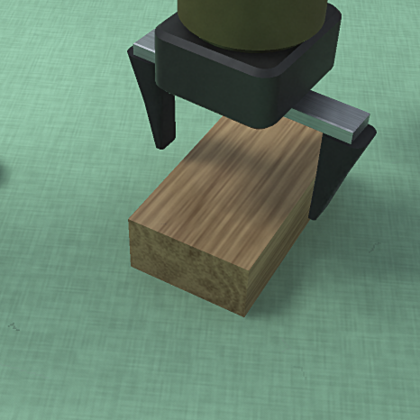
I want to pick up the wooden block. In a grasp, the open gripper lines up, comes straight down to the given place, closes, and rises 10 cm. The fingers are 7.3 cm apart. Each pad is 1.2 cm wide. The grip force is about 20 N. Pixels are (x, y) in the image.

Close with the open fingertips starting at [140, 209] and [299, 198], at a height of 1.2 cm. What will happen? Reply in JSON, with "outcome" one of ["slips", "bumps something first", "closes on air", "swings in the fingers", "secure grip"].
{"outcome": "bumps something first"}
